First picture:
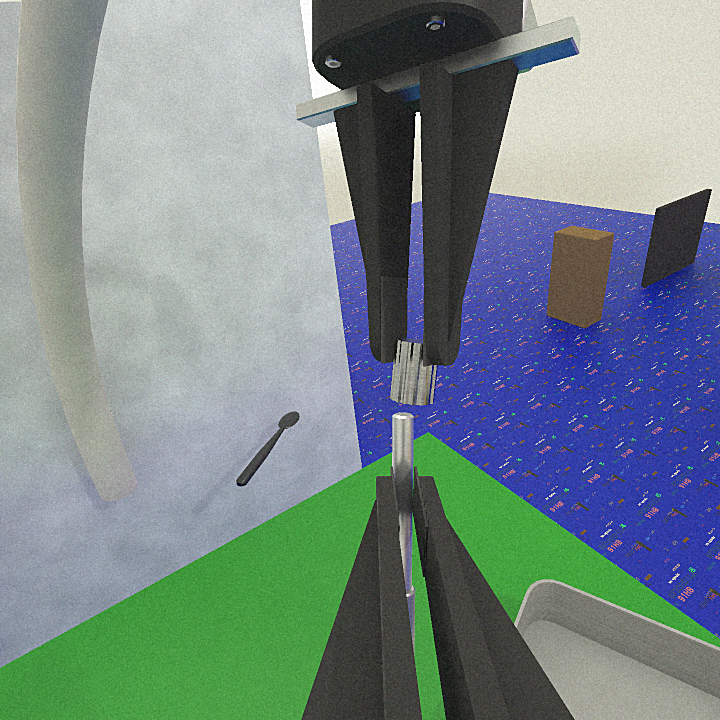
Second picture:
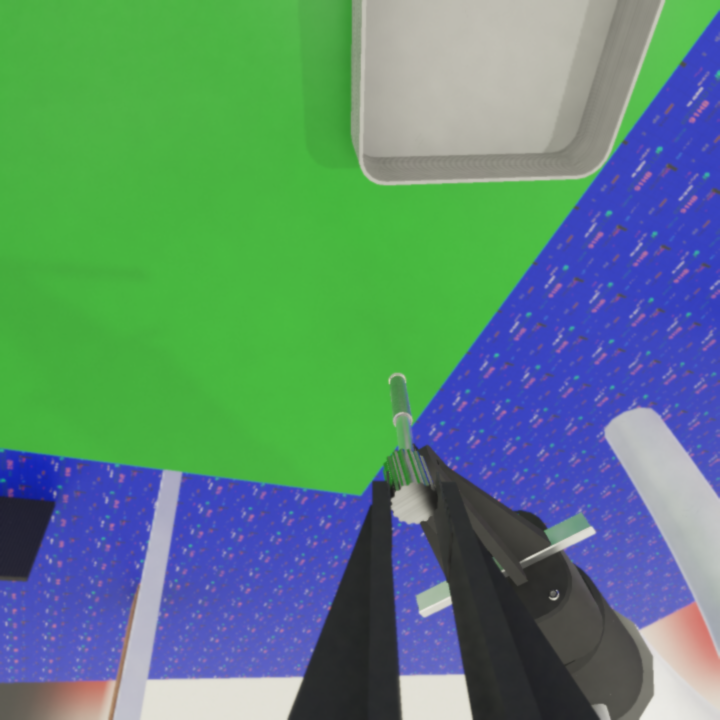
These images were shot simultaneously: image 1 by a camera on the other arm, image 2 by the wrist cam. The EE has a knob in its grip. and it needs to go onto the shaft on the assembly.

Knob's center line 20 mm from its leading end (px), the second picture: (414, 502)
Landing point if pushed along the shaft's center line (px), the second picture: (403, 463)
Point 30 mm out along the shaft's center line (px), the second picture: (421, 553)
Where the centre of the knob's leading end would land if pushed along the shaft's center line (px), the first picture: (411, 406)

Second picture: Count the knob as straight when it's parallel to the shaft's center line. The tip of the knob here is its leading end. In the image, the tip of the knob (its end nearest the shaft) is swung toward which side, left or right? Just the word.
left

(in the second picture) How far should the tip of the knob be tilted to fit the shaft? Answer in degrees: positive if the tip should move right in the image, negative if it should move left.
+5°
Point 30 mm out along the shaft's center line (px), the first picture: (403, 321)
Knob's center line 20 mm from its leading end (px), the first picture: (417, 343)
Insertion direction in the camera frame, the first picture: [0.00, 1.00, 0.10]
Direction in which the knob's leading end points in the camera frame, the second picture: [-0.07, -0.33, 0.94]
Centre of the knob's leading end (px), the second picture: (404, 467)
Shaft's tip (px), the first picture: (403, 414)

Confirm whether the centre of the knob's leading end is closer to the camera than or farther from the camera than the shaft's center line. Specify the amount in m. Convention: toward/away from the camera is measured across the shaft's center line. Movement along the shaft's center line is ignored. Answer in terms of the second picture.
Closer, 0.0132 m

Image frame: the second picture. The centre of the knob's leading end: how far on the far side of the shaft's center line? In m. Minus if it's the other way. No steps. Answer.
-0.0132
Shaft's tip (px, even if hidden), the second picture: (412, 494)
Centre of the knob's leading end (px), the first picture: (411, 399)
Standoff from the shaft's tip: 0.0023 m

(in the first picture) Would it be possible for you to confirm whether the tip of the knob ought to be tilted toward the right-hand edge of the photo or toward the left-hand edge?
It ought to be tilted toward the right-hand edge.

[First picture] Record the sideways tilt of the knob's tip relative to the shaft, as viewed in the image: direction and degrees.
Left, 5°
